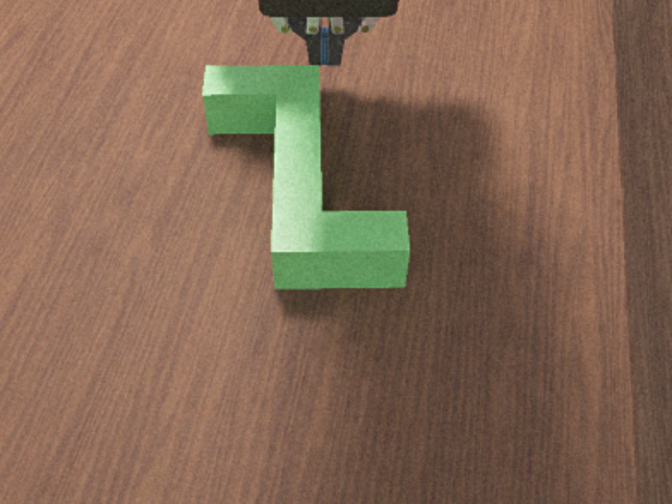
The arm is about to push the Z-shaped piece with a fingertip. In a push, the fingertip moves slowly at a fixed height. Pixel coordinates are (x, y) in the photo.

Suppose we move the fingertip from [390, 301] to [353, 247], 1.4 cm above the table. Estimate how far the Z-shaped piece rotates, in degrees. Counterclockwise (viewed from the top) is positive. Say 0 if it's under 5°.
0
